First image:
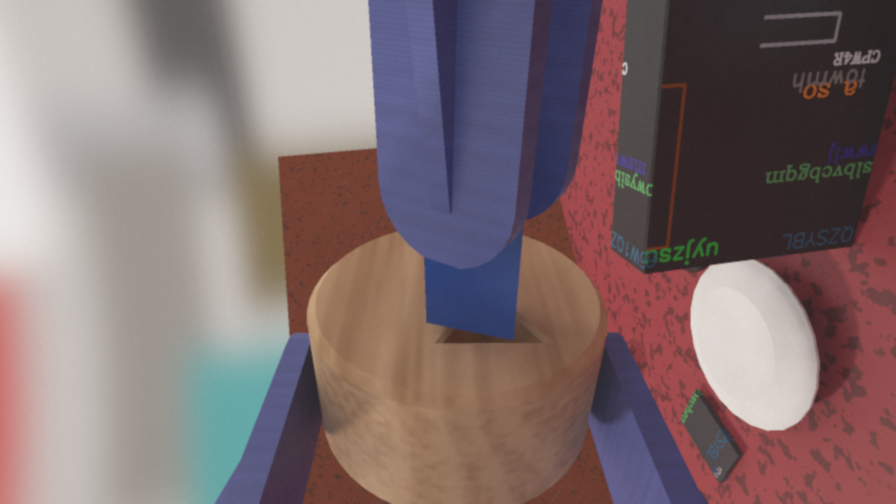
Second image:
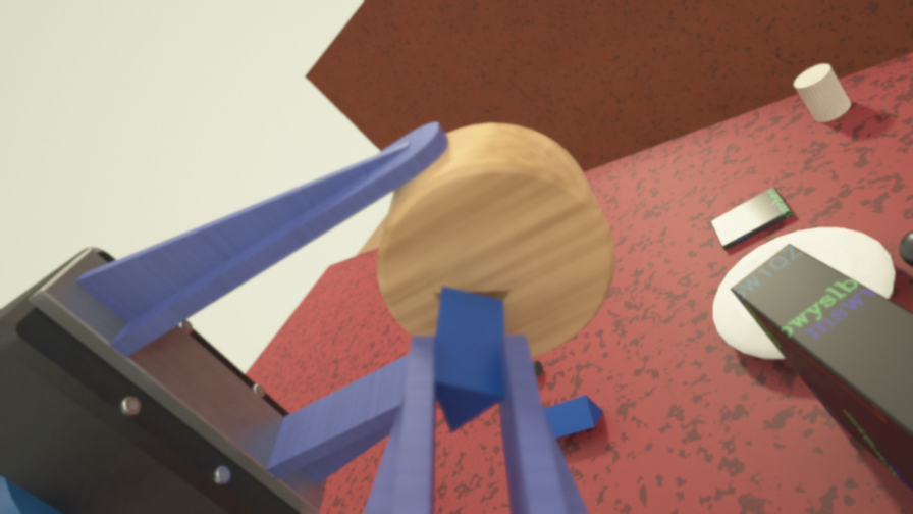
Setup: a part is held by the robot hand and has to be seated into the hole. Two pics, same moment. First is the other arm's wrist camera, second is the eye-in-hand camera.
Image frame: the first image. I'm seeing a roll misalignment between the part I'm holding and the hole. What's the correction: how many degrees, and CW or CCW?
18° CCW

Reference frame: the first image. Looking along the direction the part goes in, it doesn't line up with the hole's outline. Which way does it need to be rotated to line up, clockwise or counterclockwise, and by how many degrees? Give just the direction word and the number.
counterclockwise 18

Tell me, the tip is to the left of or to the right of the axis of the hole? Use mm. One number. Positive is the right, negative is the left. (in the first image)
-2.7

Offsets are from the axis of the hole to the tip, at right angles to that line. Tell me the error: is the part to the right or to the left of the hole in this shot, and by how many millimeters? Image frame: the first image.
To the left, 2.7 millimeters

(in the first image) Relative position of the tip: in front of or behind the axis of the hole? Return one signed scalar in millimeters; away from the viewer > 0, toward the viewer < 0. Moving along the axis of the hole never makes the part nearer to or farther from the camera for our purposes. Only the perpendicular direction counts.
-0.6

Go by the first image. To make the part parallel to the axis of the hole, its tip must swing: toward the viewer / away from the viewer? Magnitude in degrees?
2° toward

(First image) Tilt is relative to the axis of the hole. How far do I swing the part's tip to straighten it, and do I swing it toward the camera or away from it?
2°, toward the camera
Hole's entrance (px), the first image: [490, 321]
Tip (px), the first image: [475, 315]
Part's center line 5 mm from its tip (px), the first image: [476, 291]
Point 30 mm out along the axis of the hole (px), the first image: [501, 155]
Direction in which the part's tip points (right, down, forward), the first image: [0.00, 0.83, 0.55]
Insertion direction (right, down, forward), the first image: [-0.01, 0.85, 0.52]
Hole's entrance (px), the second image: [474, 310]
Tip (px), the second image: [467, 307]
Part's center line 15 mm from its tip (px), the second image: [465, 350]
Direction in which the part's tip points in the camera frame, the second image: [0.05, -0.53, 0.85]
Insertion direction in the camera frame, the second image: [0.01, -0.52, 0.86]
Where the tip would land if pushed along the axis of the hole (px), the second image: [467, 303]
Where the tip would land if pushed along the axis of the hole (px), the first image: [475, 322]

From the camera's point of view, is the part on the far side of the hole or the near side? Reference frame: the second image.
The near side

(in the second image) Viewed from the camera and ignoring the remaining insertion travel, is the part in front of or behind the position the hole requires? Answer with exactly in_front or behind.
in_front
